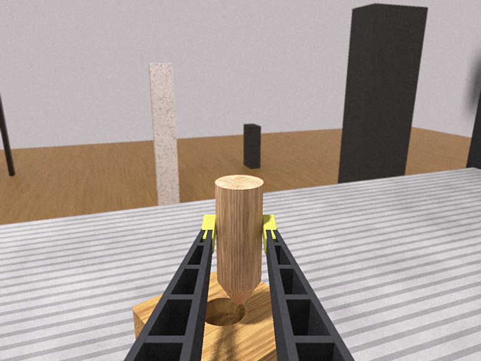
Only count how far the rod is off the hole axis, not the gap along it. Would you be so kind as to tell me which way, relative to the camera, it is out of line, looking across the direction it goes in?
Toward the camera
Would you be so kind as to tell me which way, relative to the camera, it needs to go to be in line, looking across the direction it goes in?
Away from the camera
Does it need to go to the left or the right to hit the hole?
left
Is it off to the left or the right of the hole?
right
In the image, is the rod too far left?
No
